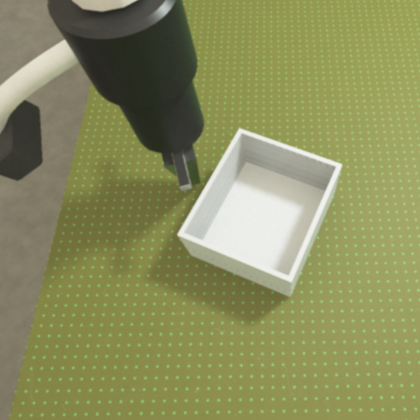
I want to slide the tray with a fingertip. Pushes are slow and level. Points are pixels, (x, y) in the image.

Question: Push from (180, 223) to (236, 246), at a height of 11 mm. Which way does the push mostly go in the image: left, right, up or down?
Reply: right

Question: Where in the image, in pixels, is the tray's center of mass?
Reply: (264, 214)

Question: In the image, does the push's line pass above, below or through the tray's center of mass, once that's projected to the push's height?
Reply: Below it

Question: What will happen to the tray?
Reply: It slides, and turns counterclockwise by about 30° (seen from above).
